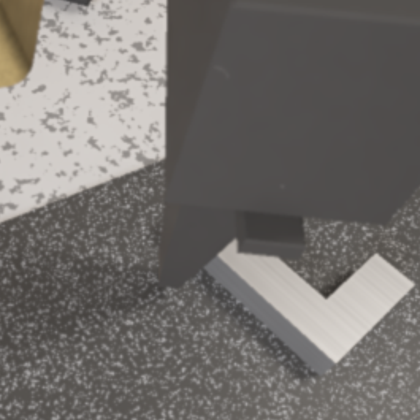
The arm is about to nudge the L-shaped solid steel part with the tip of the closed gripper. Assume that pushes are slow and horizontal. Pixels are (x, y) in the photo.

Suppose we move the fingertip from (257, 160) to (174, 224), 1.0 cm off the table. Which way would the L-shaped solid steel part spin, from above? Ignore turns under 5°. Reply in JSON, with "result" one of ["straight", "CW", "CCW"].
{"result": "CCW"}

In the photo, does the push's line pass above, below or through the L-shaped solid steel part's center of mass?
Above it

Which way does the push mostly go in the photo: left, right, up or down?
left
